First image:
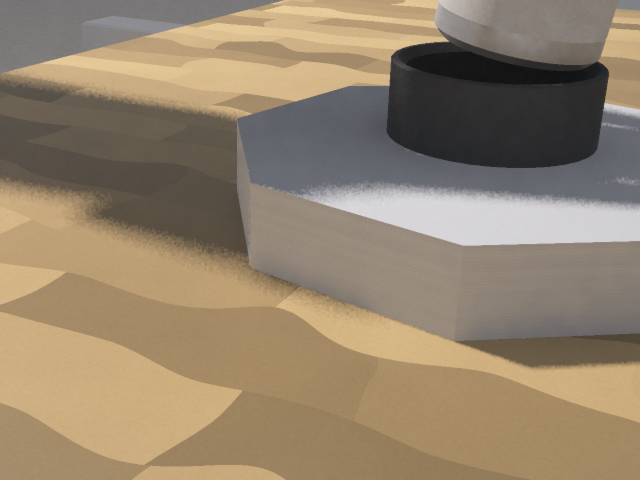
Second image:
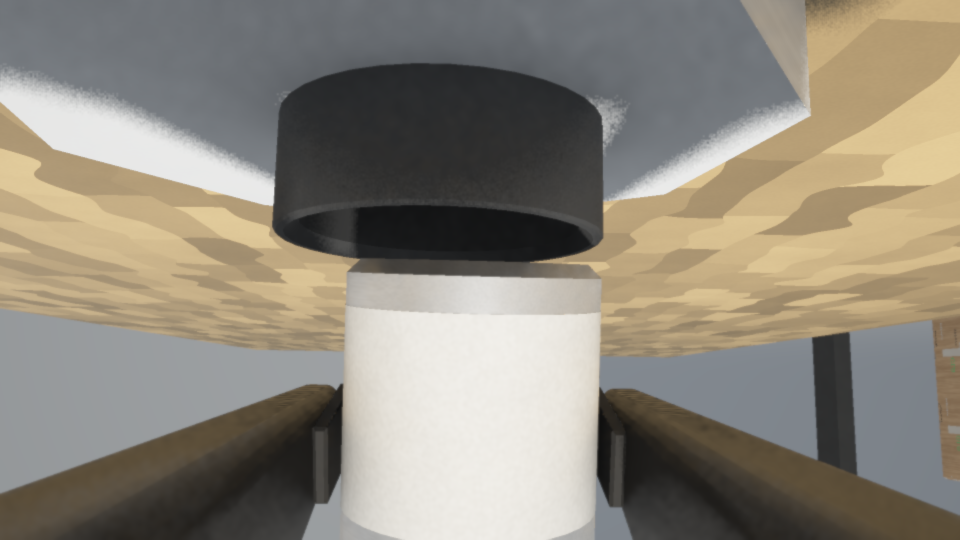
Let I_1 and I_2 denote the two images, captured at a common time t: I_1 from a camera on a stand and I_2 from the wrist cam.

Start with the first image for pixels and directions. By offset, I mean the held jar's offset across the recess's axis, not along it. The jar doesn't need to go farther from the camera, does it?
No, it doesn't.

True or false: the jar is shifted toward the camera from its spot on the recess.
False

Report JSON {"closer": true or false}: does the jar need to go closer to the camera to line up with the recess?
{"closer": true}

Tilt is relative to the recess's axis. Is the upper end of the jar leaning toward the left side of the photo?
No

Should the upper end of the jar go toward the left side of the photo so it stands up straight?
Yes

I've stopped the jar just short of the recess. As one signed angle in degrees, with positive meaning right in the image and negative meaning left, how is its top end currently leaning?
8.5°

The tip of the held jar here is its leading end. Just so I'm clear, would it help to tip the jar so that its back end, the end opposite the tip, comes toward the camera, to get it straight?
No

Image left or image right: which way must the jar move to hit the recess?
Image left

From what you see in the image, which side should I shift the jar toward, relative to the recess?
The left
